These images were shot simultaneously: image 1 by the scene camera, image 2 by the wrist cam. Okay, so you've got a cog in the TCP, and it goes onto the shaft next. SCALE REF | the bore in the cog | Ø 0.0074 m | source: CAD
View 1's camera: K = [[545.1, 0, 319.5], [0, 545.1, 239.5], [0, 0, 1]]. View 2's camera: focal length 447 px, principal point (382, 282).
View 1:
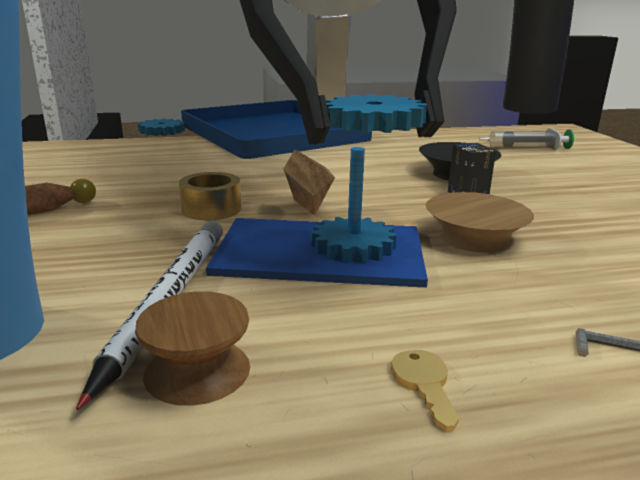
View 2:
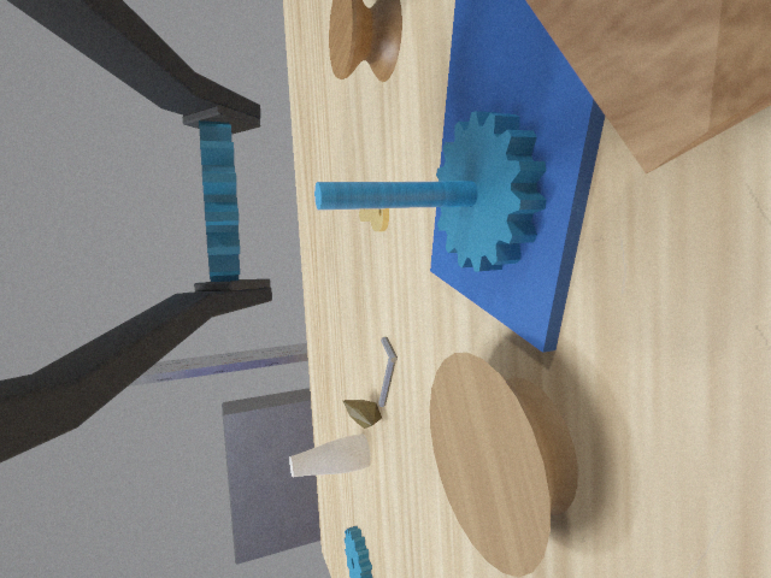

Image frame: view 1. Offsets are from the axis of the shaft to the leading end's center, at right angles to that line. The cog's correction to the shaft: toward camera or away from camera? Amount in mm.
Away from camera, 25.5 mm.

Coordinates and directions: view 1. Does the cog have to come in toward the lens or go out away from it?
out

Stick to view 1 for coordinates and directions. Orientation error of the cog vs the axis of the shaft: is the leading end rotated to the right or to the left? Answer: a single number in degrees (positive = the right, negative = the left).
0.9

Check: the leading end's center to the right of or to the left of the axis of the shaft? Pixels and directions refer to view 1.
right

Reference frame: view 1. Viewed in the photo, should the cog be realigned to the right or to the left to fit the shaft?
Left

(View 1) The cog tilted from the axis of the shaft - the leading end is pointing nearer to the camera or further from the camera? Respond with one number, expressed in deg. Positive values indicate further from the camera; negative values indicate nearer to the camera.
0.3
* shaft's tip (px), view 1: (357, 148)
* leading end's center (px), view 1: (373, 121)
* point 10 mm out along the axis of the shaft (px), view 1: (358, 128)
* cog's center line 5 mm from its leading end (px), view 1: (373, 109)
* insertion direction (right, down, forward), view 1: [-0.02, 0.91, 0.41]
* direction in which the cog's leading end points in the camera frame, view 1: [0.00, 0.91, 0.41]
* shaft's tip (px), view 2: (317, 196)
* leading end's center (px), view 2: (233, 203)
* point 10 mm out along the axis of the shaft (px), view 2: (278, 196)
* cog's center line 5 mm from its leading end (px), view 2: (215, 203)
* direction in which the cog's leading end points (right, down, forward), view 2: [0.93, -0.06, 0.35]
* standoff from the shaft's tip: 19.3 mm
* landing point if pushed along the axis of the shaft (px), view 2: (298, 202)
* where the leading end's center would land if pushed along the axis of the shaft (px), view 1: (370, 163)
